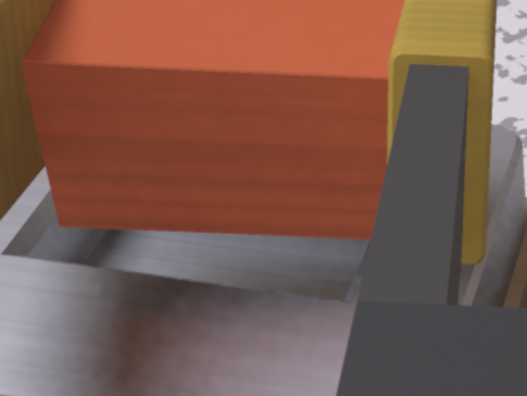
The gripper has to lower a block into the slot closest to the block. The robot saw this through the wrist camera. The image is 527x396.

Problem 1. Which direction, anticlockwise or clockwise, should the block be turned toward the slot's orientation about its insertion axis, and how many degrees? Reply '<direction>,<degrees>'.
clockwise,12

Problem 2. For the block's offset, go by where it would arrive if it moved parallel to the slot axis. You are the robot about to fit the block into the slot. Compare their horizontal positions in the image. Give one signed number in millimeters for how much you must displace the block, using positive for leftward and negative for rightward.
+4.7 mm

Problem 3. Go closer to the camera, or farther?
Farther.

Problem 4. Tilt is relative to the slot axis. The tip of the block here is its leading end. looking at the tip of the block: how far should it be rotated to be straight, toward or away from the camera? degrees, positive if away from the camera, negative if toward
-2°

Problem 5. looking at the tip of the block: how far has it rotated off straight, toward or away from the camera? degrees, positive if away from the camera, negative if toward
+2°

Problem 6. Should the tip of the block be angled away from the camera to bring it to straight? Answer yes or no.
no

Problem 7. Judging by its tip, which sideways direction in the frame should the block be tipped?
Right

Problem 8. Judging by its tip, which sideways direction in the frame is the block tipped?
Left
